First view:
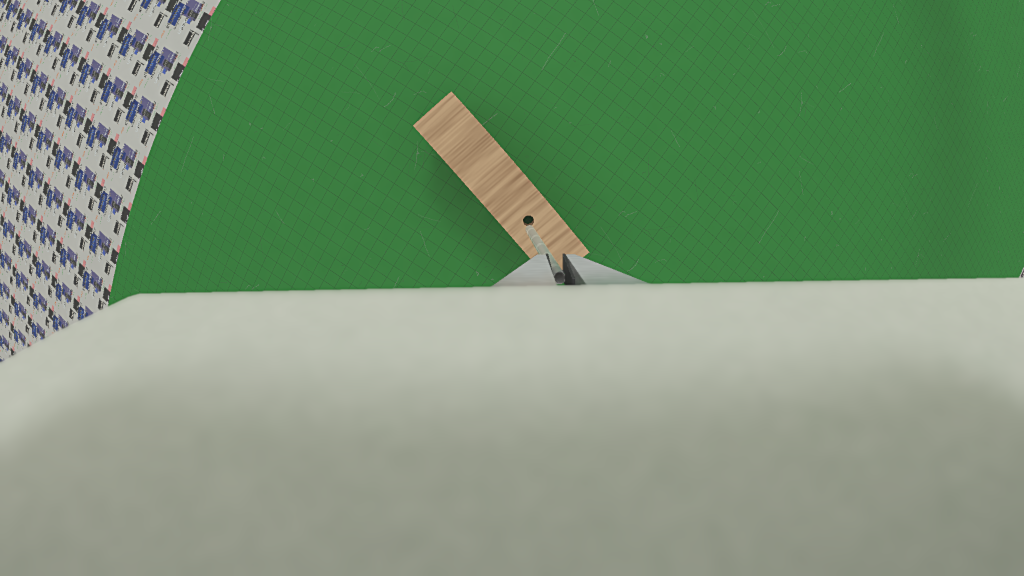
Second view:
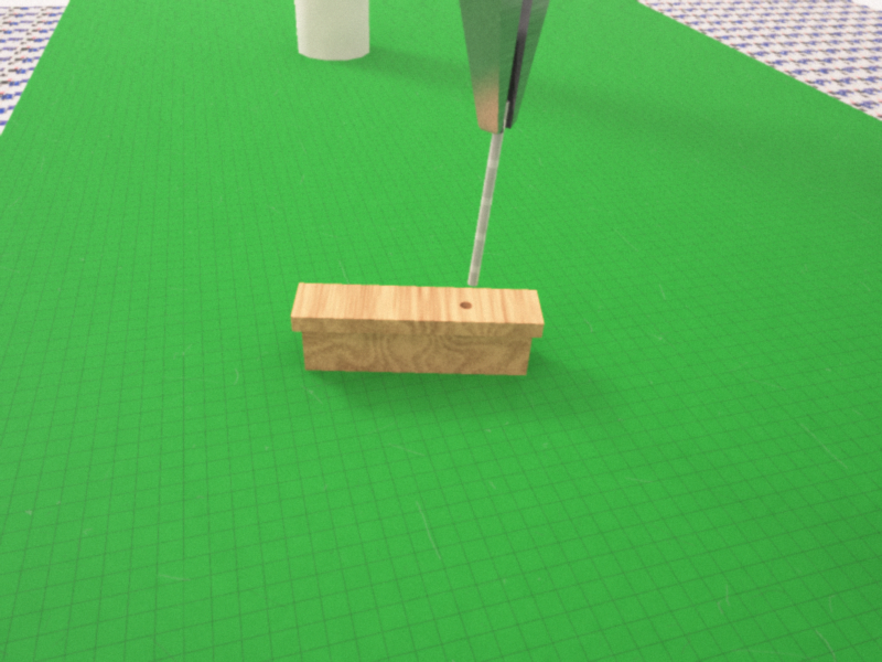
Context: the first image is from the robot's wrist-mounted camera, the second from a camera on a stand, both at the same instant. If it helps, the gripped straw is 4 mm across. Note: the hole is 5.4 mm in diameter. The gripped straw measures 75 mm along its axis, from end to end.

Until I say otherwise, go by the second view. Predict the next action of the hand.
Swing the gripped straw's tail end 3.7° left and 2.8° closer to the camera, pivoting on its tip. Move the gripped straw 1.8 mm left and 1.2 mm farther from the camera. Then slide it straight in.
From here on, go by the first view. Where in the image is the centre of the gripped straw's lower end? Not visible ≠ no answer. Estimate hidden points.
(529, 229)
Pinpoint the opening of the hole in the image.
(528, 220)
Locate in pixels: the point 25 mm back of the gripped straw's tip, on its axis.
(537, 241)
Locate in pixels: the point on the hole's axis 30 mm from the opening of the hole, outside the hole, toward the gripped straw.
(531, 231)
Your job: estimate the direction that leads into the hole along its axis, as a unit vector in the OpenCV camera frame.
[-0.01, -0.30, 0.96]
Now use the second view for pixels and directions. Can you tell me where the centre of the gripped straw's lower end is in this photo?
(472, 283)
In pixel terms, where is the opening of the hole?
(466, 305)
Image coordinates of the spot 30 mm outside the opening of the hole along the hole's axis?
(471, 243)
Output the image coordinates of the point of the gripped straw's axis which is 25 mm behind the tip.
(481, 229)
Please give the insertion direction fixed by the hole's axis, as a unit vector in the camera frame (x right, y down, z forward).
[-0.05, 0.79, 0.61]
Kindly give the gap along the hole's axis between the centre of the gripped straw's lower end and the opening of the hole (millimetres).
12.0
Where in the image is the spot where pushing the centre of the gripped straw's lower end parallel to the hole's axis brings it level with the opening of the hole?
(470, 307)
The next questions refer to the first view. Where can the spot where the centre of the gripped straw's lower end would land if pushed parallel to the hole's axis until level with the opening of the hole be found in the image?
(528, 225)
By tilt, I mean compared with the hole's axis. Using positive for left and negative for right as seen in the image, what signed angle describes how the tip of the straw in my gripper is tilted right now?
4.4°
